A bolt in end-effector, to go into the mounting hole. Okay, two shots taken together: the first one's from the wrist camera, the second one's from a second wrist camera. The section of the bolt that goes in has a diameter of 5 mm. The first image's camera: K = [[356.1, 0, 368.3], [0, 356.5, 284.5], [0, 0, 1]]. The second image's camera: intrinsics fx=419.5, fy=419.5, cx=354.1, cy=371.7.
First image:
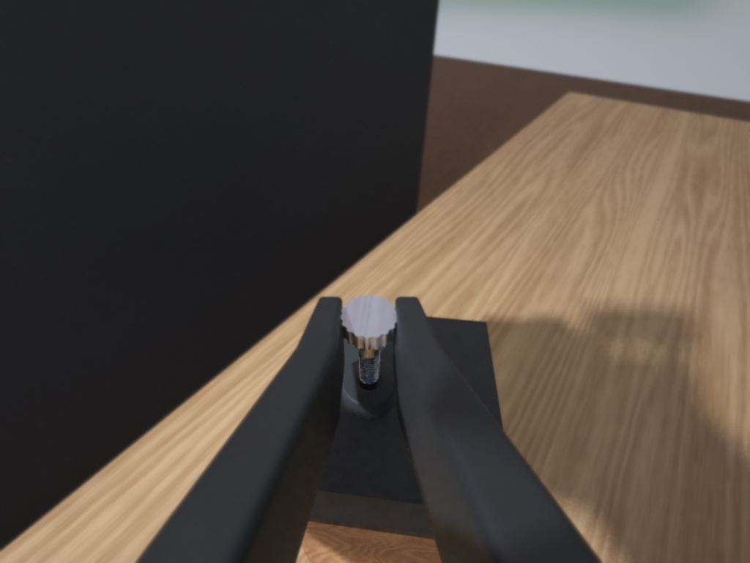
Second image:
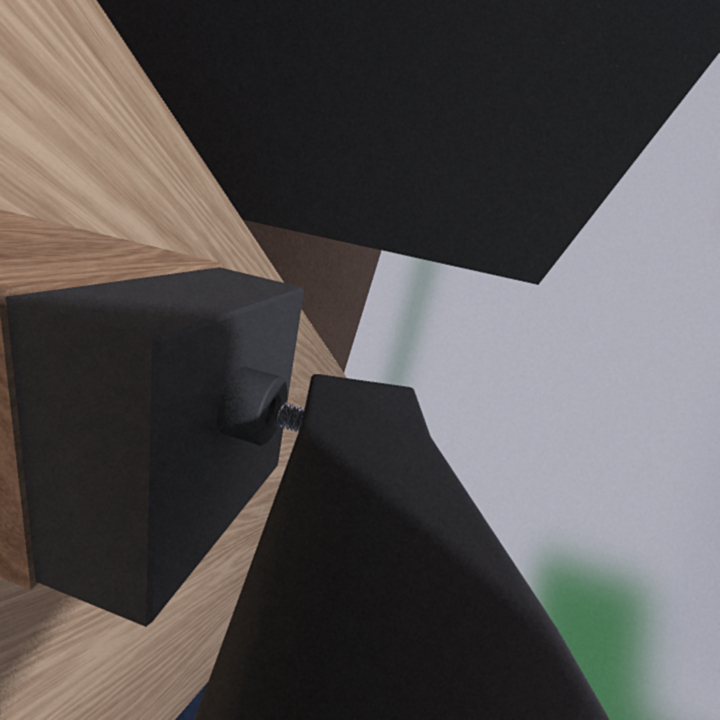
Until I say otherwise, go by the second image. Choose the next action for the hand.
It's lined up and straight, so guide it straight in.
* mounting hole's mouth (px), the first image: [369, 379]
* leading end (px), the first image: [369, 376]
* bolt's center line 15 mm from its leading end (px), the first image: [369, 338]
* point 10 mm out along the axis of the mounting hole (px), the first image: [369, 356]
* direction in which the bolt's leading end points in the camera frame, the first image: [0.00, 0.73, 0.68]
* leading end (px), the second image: [281, 414]
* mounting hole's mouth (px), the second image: [273, 411]
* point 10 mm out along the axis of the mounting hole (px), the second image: [321, 426]
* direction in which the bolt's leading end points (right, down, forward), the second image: [-0.95, -0.26, 0.16]
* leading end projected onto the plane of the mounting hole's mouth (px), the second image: [273, 411]
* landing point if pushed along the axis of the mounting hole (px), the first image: [369, 380]
